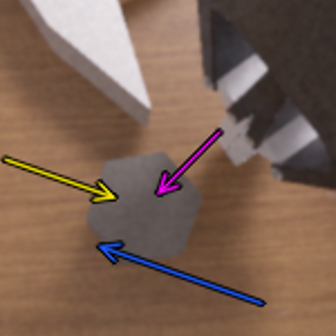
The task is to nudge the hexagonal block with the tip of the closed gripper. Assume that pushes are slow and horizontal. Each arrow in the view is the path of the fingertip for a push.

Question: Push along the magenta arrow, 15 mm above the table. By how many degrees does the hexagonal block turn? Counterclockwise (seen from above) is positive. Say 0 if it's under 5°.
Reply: 0
